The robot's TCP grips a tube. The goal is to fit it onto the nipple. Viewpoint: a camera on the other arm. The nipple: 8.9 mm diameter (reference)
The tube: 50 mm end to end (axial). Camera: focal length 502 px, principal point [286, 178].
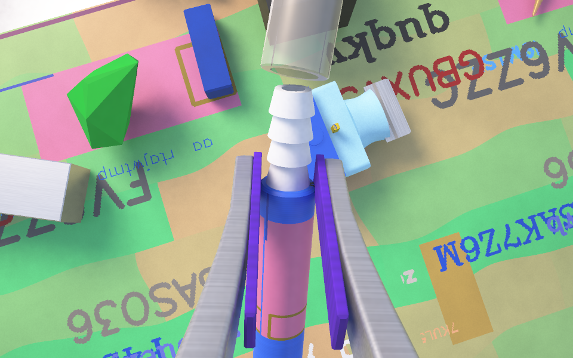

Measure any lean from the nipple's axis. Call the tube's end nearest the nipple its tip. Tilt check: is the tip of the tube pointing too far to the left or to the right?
left
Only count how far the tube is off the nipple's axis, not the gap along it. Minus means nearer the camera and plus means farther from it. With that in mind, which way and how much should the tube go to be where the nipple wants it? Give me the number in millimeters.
-2.0 mm
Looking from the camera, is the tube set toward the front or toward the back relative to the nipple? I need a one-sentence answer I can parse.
It is set toward the back.
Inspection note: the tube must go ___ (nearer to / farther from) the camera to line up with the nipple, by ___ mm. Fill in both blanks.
Nearer to, 2.0 mm
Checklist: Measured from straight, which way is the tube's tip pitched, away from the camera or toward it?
The tip is pitched 20° toward the camera.
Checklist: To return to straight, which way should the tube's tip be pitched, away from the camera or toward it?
The tip should be pitched 20° away from the camera.
